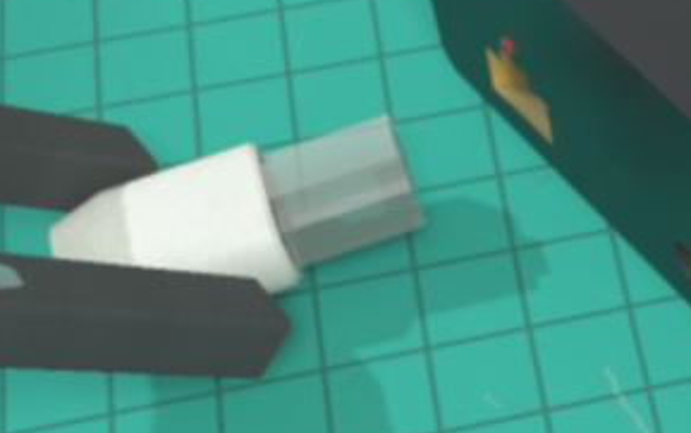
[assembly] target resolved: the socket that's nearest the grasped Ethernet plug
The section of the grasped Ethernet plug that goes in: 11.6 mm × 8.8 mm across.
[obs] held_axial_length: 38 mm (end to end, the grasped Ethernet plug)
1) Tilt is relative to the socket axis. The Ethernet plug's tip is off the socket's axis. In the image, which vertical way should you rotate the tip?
Up

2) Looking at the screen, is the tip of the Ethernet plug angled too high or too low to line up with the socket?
Too low

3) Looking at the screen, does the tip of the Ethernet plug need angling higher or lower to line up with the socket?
Higher

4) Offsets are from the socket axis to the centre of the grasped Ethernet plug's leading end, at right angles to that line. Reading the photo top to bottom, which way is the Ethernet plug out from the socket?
Toward the bottom

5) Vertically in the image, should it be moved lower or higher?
Higher

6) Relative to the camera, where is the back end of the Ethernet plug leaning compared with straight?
Away from the camera
